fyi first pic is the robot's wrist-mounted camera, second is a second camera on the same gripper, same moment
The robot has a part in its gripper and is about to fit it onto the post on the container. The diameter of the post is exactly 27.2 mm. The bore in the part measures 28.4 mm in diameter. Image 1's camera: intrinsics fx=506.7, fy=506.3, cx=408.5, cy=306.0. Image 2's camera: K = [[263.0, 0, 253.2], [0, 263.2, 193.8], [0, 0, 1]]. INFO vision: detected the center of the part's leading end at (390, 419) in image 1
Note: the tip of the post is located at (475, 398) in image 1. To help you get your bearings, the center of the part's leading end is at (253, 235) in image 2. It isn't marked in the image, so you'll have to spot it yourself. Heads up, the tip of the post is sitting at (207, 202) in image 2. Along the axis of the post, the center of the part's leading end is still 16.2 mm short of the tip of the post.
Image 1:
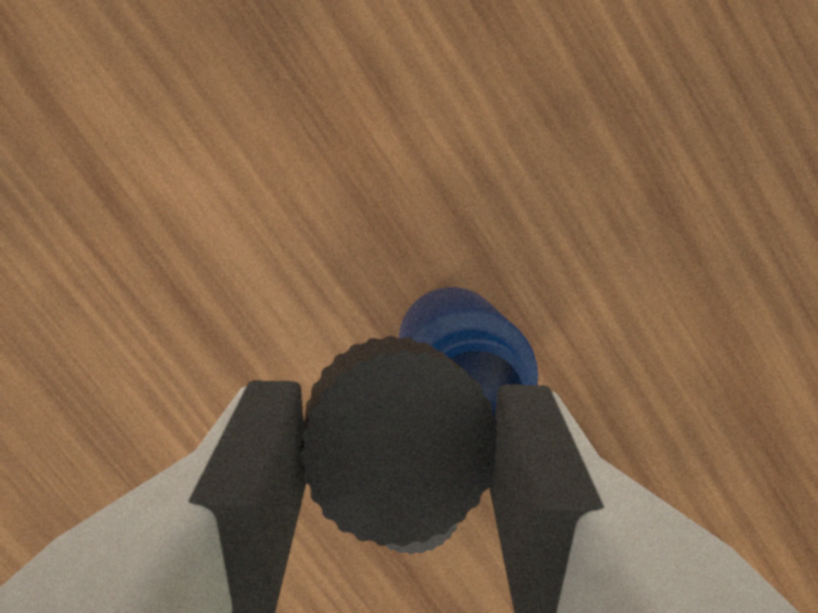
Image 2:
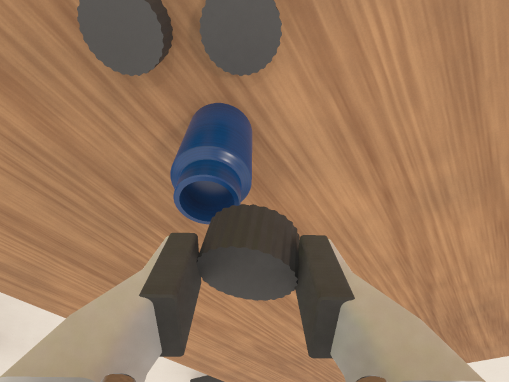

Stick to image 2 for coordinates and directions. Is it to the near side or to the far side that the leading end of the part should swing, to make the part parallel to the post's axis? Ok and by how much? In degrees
far side, 5°
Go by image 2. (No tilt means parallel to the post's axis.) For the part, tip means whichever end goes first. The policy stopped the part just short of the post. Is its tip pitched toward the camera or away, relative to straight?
Its tip is pitched toward the camera.
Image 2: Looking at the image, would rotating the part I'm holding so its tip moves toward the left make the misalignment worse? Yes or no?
No
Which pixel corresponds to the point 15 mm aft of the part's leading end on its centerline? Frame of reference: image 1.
(402, 446)
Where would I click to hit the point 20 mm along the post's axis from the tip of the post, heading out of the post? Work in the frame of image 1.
(490, 434)
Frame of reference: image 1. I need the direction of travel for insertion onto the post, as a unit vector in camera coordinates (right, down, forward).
[-0.01, -0.16, 0.99]
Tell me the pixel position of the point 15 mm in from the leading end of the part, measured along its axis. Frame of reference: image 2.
(246, 272)
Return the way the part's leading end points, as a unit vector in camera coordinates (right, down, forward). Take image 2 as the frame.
[0.16, -0.69, 0.71]
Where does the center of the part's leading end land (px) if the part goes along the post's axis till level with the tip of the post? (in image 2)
(253, 205)
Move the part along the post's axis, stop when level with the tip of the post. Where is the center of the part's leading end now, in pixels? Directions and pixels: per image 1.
(392, 391)
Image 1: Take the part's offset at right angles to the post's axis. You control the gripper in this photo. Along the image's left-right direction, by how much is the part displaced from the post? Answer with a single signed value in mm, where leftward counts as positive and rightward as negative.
+18 mm
